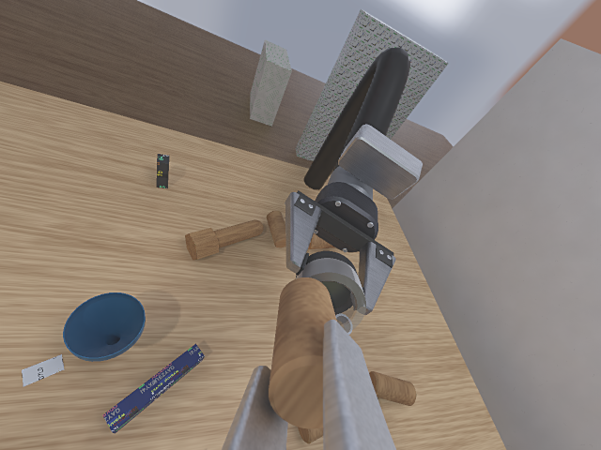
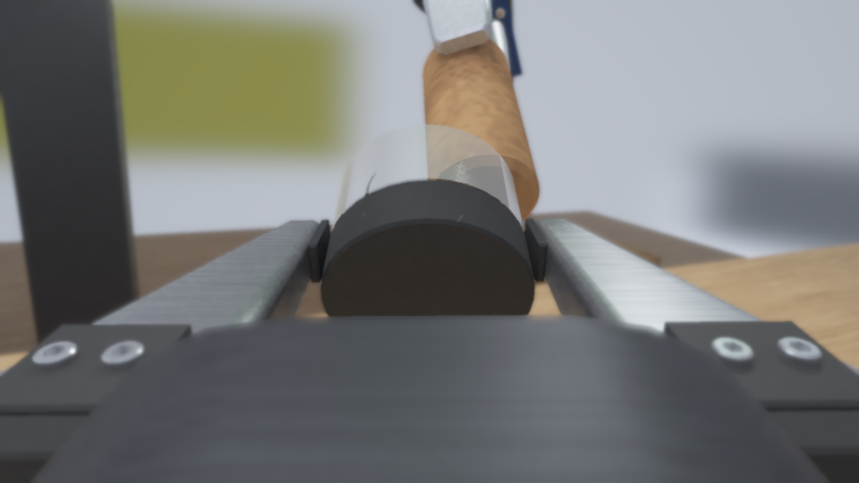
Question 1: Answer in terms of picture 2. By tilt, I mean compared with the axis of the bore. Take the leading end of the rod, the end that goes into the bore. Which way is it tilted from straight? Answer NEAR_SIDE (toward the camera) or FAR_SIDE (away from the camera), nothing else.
FAR_SIDE

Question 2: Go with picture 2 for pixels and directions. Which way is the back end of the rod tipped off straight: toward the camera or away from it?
The back end is tipped toward the camera.

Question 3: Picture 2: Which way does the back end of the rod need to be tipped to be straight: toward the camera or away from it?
The back end needs to be tipped away from the camera.

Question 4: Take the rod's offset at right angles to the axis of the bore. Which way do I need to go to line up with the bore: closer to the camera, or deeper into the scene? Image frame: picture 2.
Closer to the camera.

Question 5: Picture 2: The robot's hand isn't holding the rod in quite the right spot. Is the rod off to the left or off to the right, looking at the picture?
It's off to the right.
